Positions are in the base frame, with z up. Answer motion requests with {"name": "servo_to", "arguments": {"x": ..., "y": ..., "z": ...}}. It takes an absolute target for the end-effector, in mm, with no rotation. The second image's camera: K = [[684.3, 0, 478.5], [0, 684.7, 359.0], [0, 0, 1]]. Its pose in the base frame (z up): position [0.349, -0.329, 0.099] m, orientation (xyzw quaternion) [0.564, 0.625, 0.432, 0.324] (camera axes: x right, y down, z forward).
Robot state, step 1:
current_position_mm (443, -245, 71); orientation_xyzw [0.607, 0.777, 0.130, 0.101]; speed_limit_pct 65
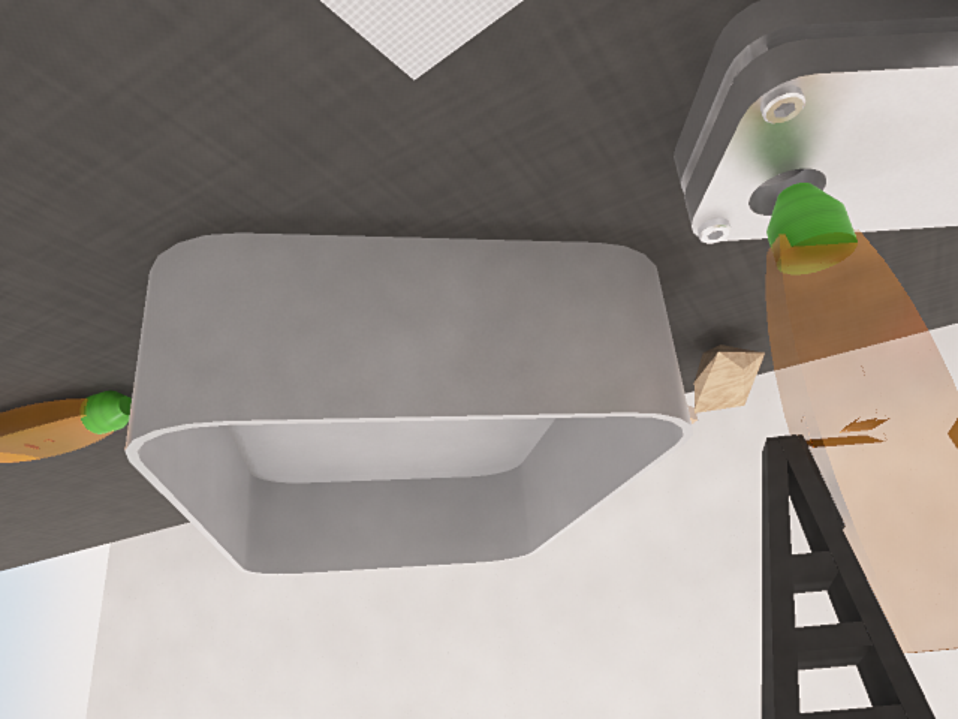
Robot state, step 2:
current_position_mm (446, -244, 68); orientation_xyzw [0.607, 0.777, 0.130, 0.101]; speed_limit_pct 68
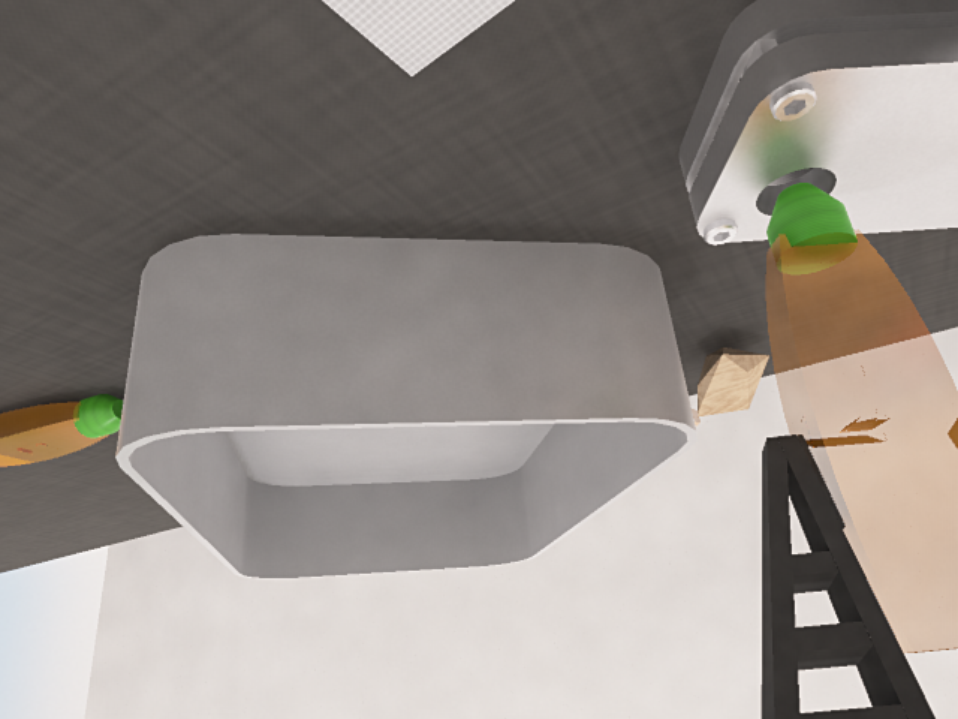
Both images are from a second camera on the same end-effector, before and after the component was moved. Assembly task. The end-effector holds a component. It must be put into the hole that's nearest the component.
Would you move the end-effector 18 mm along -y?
{"name": "servo_to", "arguments": {"x": 446, "y": -262, "z": 68}}
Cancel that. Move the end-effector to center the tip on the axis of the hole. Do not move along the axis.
{"name": "servo_to", "arguments": {"x": 446, "y": -244, "z": 68}}
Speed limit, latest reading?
68%
